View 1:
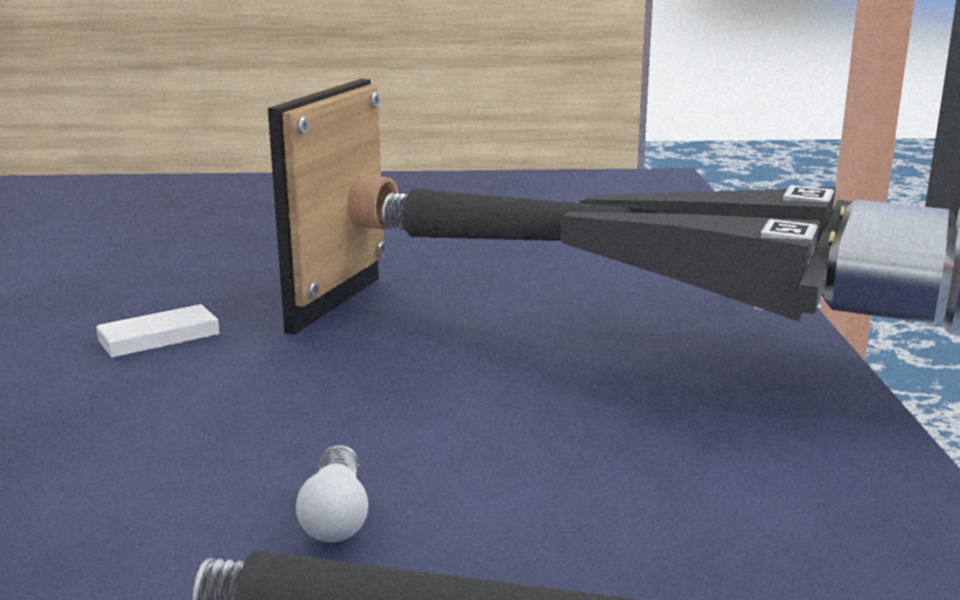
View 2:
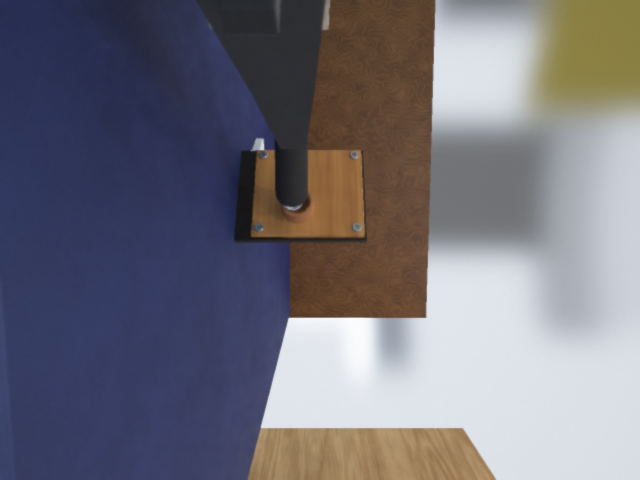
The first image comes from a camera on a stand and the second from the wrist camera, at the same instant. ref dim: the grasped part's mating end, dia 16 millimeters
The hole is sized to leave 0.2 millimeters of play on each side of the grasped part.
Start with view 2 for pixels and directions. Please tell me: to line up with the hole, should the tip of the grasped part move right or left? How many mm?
3.4 mm right
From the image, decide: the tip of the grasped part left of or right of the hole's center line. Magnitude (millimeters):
3.4 mm left
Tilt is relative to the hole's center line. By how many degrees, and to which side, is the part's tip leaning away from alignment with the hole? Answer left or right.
3 degrees, left
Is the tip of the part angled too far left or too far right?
Too far left
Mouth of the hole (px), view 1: (386, 203)
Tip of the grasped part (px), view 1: (390, 211)
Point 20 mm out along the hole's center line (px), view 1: (428, 208)
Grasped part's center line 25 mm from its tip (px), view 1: (442, 214)
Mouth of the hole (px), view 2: (296, 201)
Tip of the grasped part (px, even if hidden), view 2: (291, 200)
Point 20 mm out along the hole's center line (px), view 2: (295, 187)
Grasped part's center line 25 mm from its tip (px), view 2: (291, 182)
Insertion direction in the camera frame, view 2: [-0.01, 0.34, 0.94]
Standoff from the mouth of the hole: 1.5 mm
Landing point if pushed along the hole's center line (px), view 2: (291, 201)
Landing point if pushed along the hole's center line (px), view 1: (386, 211)
